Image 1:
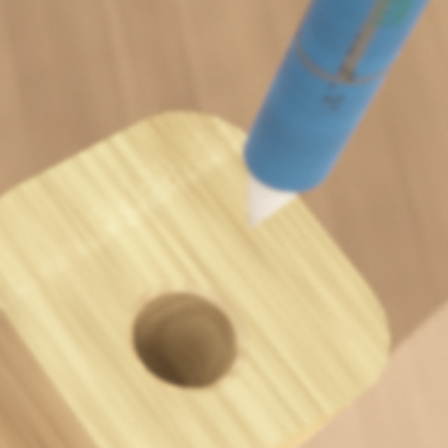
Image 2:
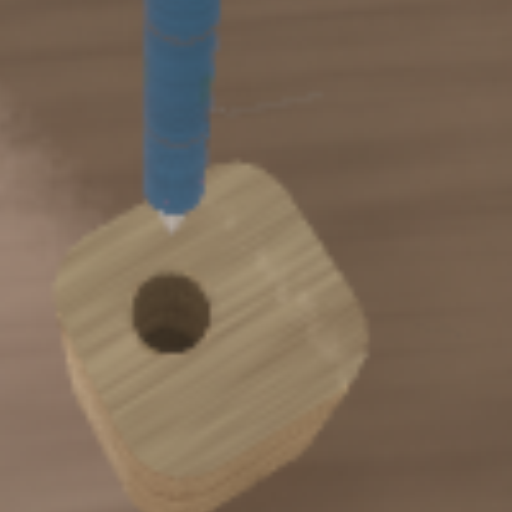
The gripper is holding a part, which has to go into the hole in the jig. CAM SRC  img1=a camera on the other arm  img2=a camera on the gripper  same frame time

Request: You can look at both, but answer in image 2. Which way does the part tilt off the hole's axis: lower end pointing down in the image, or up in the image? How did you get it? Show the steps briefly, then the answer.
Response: Lower end at [171, 231]
50 mm back along its center line: [180, 33]
If it were straight, that would be at [180, 89]
The difference has a component of 57.4 px up in the image
At about 9.28 px/mm, that's 57.4 / 9.28 = 6.2 mm
Its back end leans asin(6.2 / 50) = 7° that way, so its lower end points down in the image
So: down
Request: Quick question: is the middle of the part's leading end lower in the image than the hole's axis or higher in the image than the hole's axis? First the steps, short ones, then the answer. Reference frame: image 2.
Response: Lower end at [171, 231], hole at [171, 311]
Gap along the axis ≈ 29.9 mm
Pushed straight in, it lands at [167, 287]
Its miss has a component of 23.6 px up in the image
Scale that way ≈ 6.93 px/mm
Offset = 23.6 / 6.93 = 3.4 mm
So: higher
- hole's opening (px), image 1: [187, 336]
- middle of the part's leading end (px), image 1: [252, 223]
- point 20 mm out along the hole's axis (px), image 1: [250, 262]
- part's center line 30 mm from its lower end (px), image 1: [339, 55]
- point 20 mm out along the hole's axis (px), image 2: [173, 276]
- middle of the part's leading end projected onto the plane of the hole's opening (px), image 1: [156, 340]
